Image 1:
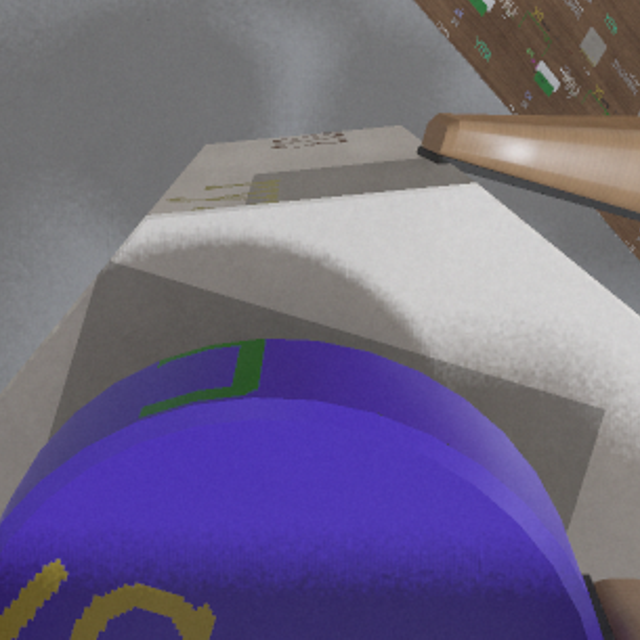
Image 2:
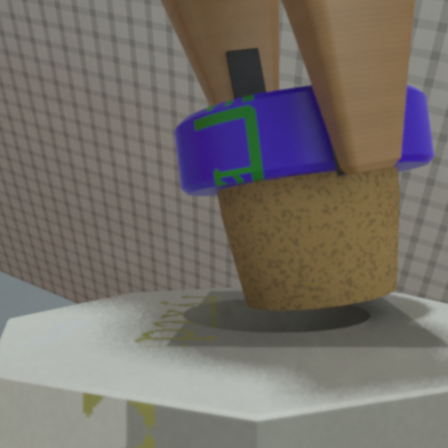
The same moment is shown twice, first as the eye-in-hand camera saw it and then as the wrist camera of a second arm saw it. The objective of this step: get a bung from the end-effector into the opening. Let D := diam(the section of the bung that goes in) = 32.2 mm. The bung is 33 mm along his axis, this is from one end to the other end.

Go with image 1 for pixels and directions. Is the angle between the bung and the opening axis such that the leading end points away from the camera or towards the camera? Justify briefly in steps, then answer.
Leading end at (291, 478)
20 mm back along its center line: (282, 606)
If it were straight, that would be at (291, 577)
The difference has a component of 30.1 px away from the camera
At about 12.7 px/mm, that's 30.1 / 12.7 = 2.4 mm
Its tail end leans asin(2.4 / 20) = 7° that way, so its leading end points towards the camera
Answer: Towards
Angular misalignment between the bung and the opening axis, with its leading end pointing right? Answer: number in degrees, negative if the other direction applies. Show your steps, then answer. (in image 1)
Leading end at (291, 478)
20 mm back along its center line: (282, 606)
If it were straight, that would be at (291, 577)
The difference has a component of 9.4 px left
At about 12.92 px/mm, that's 9.4 / 12.92 = 0.7 mm
Its tail end leans asin(0.7 / 20) = 2° that way, so its leading end points right
Answer: 2
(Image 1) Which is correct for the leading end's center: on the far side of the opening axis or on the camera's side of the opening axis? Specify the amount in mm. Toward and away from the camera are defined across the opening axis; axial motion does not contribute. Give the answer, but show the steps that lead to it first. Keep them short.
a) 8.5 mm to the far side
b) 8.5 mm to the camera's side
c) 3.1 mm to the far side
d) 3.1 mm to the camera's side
Image 1: leading end at (291, 478), opening at (296, 553)
Image 2: leading end at (320, 294), opening at (276, 312)
Let g be the gap along the axis, d the offset away from image 1's camera, and s the offset to the right in image 1
s ≈ -0.4 mm
In image 1 it looks -6.6 mm out along the axis: 0.42 g + 0.91 d = -6.6
In image 2 it looks 3.2 mm out along the axis: 0.98 g - 0.05 d - 0.17 s = 3.2
Solving: g = 2.8 mm, d = -8.5 mm
Answer: b
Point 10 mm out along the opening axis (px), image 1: (297, 604)
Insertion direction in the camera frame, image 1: [0.01, -0.03, 1.00]
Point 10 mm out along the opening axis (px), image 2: (276, 255)
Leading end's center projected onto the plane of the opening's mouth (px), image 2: (320, 309)
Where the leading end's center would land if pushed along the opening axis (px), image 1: (291, 467)
